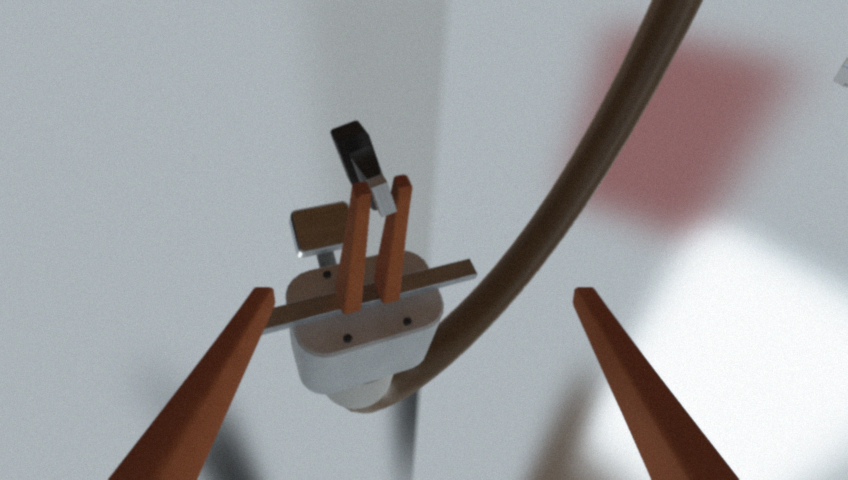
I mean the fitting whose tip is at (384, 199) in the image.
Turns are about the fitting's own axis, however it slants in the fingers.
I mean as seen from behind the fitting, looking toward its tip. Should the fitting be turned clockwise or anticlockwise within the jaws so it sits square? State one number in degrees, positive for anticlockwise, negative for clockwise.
+14
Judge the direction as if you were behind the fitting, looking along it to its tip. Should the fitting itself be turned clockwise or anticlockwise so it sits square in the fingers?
Anticlockwise
